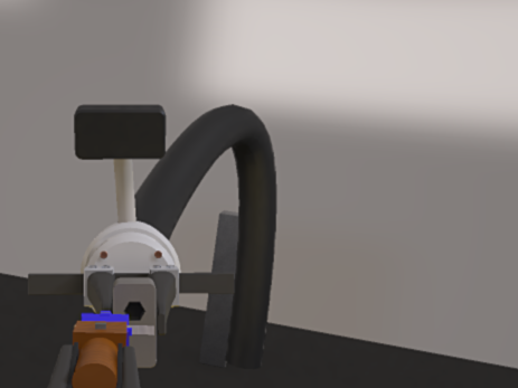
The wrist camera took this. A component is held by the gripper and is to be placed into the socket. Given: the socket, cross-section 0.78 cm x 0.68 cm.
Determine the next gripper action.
Shift the component 11.2 mm right and 1.8 mm toward the top of the picture. Then slide it straight in.
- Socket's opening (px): [134, 311]
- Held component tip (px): [105, 318]
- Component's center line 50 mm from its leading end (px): [100, 349]
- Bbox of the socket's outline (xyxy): [125, 302, 143, 319]
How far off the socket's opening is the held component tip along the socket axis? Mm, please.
Unclear when looking along the axis: roughly 0 to 22 mm. A look from the side would settle it.
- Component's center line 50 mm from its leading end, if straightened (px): [100, 349]
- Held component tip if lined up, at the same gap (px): [134, 313]
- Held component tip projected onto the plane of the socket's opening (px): [105, 315]
